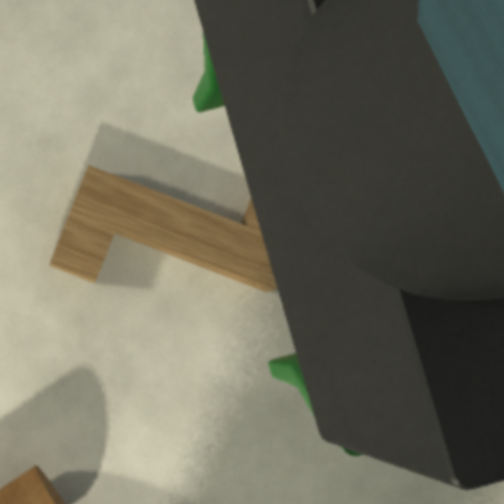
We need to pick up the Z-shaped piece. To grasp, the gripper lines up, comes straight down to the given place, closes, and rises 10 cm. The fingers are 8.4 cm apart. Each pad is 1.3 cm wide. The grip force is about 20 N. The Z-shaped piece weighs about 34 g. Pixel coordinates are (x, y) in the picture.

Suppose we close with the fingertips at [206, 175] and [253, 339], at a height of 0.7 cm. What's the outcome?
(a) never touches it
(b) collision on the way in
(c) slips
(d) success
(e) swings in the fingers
d
